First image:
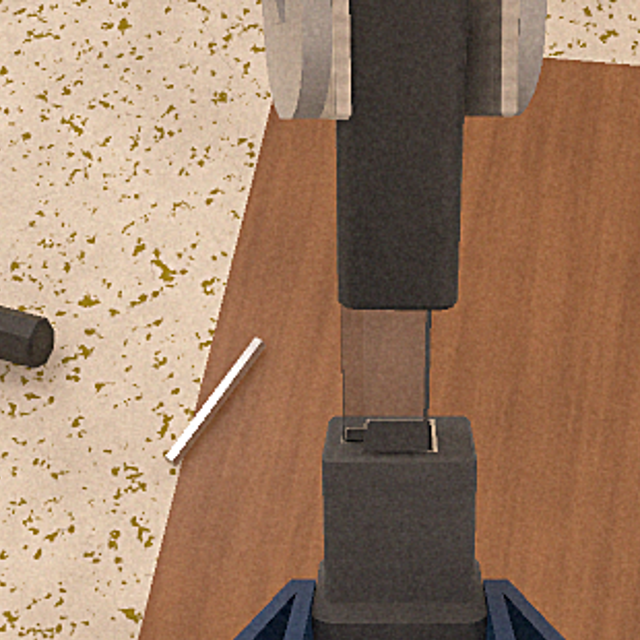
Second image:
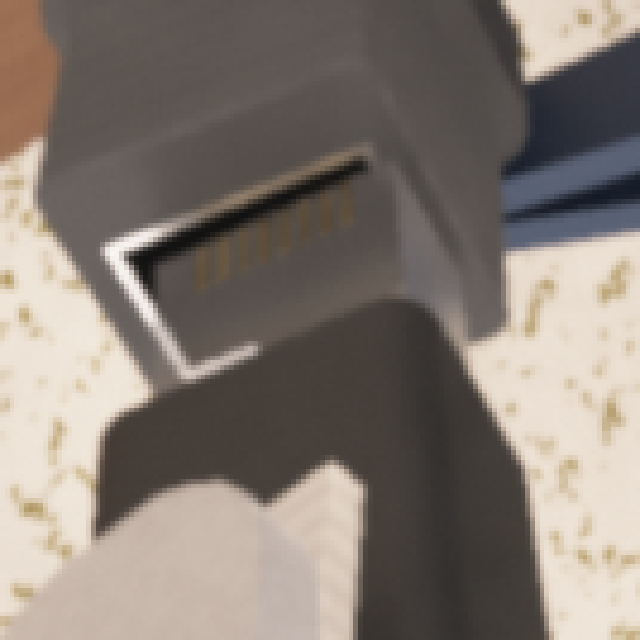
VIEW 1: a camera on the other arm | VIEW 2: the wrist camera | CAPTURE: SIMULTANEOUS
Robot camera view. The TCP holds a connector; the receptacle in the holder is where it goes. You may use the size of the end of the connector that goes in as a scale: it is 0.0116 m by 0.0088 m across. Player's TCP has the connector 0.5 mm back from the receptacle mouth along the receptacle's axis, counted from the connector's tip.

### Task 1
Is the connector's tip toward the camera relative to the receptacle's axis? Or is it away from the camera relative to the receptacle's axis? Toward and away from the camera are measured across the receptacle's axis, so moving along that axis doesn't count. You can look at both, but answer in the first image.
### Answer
Toward

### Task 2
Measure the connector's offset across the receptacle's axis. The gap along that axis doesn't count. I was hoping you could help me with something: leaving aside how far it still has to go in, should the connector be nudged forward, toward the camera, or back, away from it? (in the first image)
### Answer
back

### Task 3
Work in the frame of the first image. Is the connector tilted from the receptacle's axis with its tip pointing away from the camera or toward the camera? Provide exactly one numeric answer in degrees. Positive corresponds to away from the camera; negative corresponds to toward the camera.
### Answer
3

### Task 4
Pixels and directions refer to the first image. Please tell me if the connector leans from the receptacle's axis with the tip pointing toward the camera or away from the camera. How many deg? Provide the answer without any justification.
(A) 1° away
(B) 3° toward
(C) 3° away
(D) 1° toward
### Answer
C

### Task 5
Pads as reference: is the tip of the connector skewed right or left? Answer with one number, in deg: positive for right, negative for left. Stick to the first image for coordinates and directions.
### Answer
0

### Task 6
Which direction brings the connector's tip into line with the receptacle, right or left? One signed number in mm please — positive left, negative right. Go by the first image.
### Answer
-1

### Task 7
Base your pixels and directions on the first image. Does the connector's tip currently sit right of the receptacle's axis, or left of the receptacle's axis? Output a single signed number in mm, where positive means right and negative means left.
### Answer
-1
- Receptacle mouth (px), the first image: [399, 435]
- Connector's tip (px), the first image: [394, 434]
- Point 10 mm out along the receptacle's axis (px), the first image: [399, 342]
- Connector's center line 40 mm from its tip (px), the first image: [400, 22]
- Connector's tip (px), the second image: [308, 267]
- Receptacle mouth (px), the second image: [274, 263]
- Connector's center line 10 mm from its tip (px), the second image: [312, 389]
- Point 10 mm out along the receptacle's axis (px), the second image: [266, 393]
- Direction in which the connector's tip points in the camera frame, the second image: [-0.07, -0.49, 0.87]
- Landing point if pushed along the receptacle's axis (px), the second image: [308, 261]
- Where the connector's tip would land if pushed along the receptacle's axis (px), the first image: [394, 439]
